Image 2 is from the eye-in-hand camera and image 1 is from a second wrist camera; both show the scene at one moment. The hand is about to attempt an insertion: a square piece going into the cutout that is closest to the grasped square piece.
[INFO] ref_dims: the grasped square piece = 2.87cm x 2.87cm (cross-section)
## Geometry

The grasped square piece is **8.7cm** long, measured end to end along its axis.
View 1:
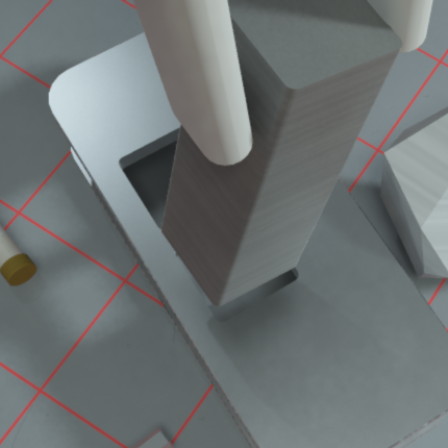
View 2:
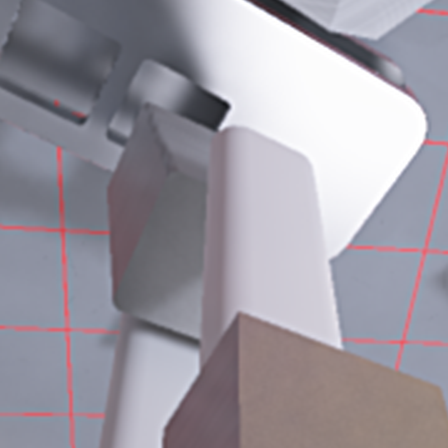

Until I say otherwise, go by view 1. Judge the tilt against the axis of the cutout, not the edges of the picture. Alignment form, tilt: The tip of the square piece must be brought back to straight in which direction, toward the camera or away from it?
The tip must be brought back 7° away from the camera.
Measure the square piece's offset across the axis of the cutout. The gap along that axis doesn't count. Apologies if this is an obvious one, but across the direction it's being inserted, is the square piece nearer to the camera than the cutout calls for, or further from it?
nearer
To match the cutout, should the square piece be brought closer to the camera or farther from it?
Farther
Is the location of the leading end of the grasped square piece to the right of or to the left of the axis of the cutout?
left
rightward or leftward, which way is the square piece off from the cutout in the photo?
leftward
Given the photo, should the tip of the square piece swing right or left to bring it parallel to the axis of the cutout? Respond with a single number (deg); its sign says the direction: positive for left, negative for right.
-14
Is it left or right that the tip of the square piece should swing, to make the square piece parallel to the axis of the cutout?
right
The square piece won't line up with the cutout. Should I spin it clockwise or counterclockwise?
Spin it 3° clockwise.
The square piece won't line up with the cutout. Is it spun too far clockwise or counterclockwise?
It's spun 3° too far counterclockwise.
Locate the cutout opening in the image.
(236, 262)
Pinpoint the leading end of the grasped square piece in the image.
(229, 246)
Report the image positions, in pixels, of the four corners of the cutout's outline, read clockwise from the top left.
(171, 248), (252, 203), (301, 276), (219, 324)
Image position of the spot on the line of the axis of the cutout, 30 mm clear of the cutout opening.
(230, 222)
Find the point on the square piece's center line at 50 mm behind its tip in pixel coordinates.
(266, 135)
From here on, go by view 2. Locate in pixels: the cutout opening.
(168, 121)
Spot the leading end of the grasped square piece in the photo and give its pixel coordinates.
(172, 168)
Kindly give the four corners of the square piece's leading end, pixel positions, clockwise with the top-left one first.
(144, 99), (239, 143), (198, 231), (104, 193)
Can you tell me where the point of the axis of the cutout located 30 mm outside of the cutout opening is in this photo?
(164, 165)
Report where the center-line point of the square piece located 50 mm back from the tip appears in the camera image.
(190, 215)
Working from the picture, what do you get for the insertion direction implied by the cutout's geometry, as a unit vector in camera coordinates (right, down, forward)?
[-0.11, -0.57, 0.81]
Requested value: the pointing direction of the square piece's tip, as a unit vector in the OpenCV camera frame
[-0.25, -0.35, 0.90]
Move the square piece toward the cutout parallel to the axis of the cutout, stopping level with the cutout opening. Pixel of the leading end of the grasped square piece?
(175, 133)
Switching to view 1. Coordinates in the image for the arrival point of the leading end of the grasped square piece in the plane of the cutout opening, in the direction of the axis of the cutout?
(234, 276)
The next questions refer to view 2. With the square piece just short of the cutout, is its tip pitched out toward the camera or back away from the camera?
Back away from the camera
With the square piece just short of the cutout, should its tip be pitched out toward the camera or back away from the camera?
Out toward the camera
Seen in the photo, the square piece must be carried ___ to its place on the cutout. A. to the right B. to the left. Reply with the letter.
B
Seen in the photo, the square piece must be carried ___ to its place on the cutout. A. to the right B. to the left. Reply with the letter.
B
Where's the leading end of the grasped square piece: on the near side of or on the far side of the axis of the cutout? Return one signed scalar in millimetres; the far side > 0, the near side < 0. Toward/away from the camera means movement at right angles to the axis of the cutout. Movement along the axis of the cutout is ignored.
+4
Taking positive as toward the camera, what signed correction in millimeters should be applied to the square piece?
+4 mm
